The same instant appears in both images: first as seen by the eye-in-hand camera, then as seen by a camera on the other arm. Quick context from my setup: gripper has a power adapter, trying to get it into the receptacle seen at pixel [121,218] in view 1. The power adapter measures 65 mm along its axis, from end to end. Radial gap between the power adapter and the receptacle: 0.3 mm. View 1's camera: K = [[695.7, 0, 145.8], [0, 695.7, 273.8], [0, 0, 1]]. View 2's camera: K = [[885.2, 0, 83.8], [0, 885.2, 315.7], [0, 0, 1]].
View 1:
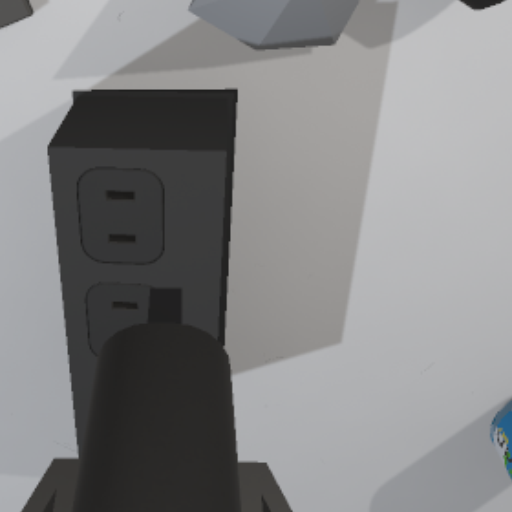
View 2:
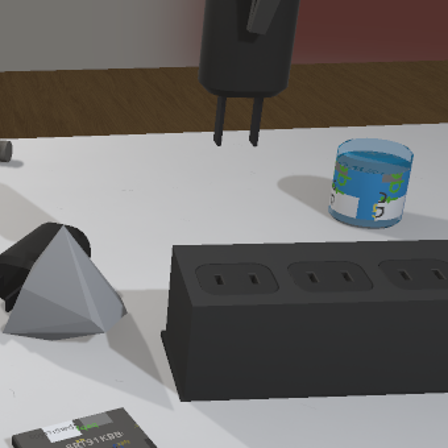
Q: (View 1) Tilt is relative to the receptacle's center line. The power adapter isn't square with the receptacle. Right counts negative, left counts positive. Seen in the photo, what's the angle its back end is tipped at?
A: -4°

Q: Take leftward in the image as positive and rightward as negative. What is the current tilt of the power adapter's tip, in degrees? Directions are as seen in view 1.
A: 4°

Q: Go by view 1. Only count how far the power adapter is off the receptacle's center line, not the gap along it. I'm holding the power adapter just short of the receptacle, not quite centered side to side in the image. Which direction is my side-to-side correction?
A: Leftward.

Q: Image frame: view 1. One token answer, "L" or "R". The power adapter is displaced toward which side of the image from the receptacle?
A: R

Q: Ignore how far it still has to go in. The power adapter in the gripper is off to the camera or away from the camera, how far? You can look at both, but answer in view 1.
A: To the camera, 5.3 mm.
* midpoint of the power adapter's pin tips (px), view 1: (166, 315)
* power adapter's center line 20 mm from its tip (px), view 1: (163, 383)
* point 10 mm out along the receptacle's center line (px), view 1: (115, 236)
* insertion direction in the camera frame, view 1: [0.11, -0.53, 0.84]
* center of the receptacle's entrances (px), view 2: (236, 278)
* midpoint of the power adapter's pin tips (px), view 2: (234, 144)
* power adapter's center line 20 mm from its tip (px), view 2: (241, 86)
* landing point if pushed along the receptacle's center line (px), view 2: (222, 258)
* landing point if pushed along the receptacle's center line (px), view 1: (181, 212)

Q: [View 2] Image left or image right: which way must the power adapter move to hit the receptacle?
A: Image right

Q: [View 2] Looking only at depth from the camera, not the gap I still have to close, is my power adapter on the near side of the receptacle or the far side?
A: It's on the far side.
